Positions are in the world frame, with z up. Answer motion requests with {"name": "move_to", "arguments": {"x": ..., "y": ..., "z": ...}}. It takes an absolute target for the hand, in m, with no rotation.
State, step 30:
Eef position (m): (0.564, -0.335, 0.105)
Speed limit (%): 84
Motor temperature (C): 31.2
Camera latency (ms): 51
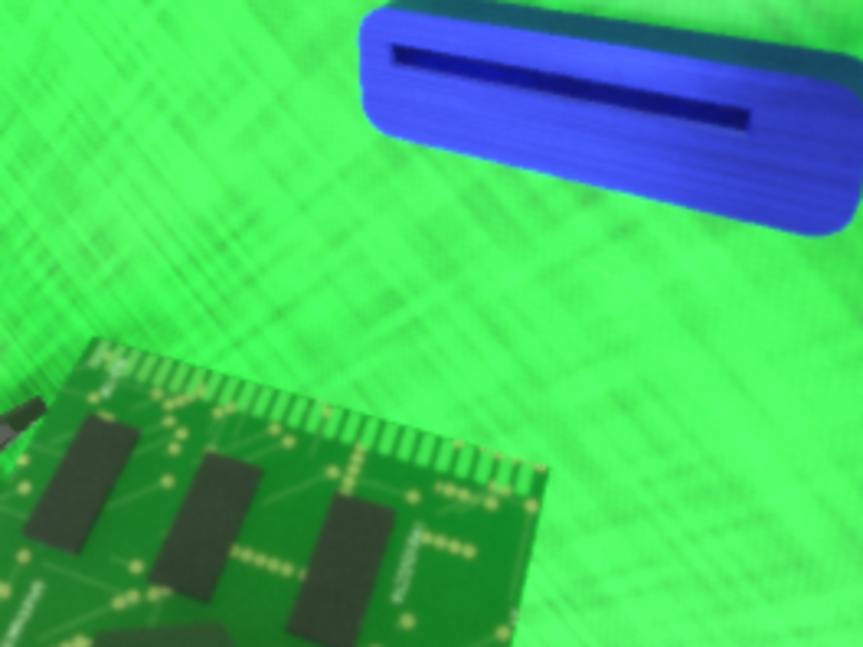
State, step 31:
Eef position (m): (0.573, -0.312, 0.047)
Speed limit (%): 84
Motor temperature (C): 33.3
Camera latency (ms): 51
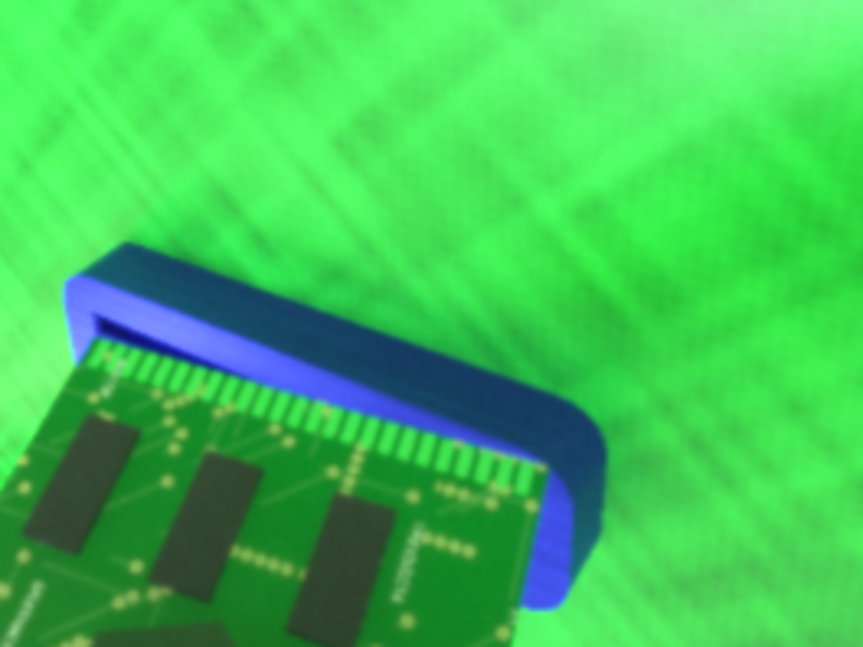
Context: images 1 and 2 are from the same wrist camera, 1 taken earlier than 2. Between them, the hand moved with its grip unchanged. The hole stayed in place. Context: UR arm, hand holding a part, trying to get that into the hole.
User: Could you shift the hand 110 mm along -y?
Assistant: {"name": "move_to", "arguments": {"x": 0.573, "y": -0.422, "z": 0.047}}
